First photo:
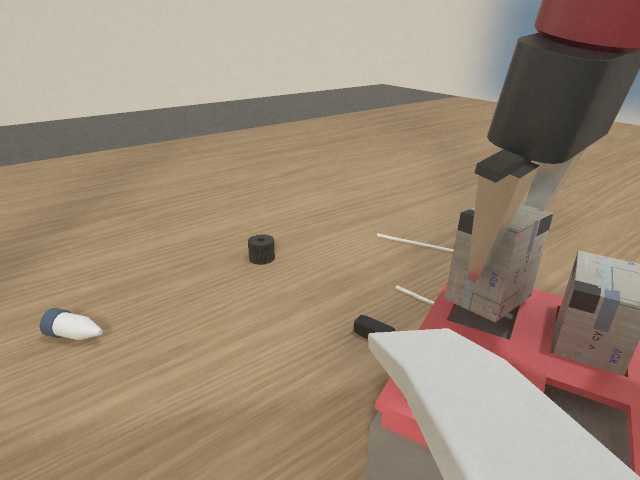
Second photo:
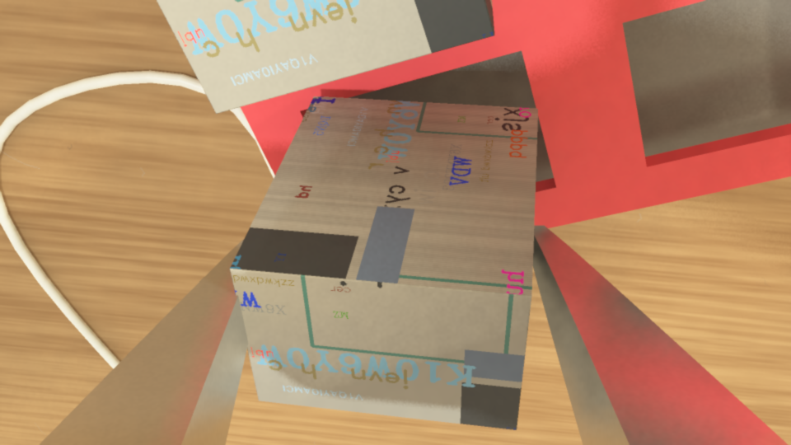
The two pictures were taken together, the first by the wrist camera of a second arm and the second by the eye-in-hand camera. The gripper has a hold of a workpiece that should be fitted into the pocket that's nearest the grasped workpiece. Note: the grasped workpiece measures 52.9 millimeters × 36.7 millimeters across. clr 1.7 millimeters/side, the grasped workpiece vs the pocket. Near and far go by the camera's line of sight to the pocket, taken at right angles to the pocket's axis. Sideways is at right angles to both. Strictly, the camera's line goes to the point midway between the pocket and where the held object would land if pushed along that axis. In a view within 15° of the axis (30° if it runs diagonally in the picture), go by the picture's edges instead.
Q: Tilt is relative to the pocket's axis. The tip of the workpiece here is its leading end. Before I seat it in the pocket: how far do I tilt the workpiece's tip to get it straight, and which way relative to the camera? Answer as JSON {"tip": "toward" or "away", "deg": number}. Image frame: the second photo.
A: {"tip": "away", "deg": 2}
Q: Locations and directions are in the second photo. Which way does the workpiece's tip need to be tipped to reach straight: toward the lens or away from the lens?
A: Away from the lens, by 2°.
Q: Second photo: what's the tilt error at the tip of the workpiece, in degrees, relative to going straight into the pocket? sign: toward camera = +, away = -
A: +2°
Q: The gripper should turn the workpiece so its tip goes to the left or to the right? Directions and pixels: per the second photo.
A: So the tip goes to the left.
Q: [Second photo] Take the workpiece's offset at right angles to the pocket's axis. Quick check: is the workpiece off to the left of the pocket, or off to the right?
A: It's off to the left.
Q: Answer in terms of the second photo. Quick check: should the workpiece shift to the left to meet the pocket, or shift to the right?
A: It should shift to the right.
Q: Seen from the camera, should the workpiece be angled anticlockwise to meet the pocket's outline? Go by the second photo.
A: Yes
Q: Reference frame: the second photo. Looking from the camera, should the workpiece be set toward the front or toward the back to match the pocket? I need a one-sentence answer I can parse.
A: It should be set toward the front.
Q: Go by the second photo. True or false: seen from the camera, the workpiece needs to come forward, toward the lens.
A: True
